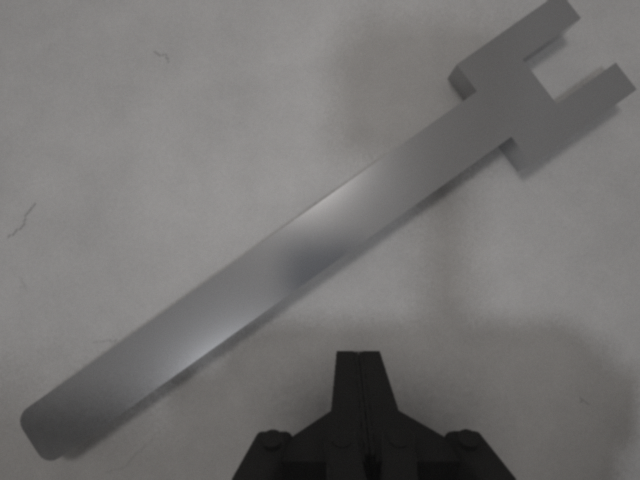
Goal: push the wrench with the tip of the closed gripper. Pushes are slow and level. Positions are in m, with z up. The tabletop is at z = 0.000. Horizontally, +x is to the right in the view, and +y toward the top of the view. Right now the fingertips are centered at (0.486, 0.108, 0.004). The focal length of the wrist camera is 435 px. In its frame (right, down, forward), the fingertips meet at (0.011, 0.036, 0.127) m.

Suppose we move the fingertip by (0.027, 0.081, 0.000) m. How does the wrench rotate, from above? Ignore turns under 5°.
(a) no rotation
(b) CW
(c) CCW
c
